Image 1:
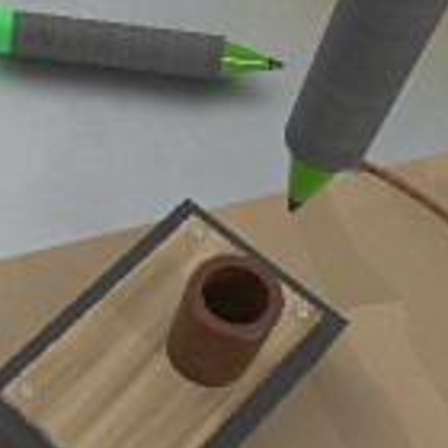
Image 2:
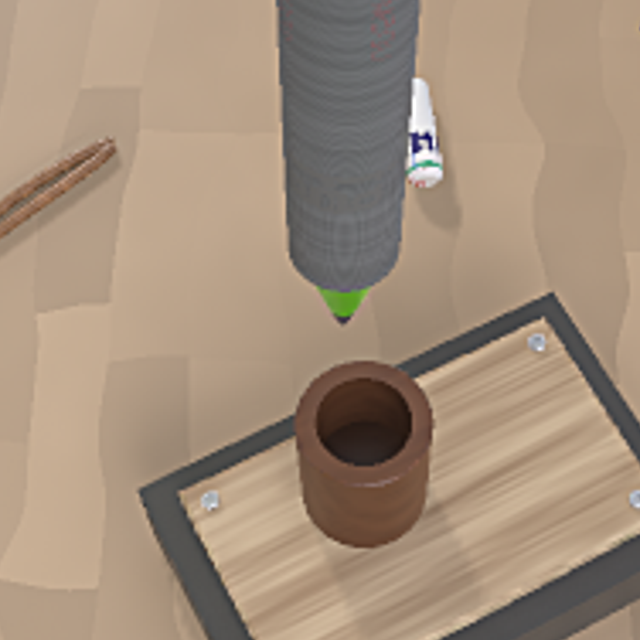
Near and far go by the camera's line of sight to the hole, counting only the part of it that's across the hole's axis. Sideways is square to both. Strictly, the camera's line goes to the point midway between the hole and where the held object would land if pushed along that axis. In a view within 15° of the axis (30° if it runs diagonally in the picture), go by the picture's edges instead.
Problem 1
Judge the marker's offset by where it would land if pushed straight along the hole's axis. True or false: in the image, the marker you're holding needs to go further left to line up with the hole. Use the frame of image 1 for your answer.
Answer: True

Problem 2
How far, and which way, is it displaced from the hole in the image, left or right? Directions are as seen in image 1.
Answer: 2.4 mm right

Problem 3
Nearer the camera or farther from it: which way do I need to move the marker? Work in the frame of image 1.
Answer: Nearer the camera.

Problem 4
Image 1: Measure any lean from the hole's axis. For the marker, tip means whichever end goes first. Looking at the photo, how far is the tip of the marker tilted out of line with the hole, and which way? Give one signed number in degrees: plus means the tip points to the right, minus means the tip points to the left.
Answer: 2°

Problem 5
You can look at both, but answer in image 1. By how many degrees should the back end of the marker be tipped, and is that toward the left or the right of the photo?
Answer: 2°, toward the right.

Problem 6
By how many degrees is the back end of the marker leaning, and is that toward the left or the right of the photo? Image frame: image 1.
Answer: 2°, toward the left.
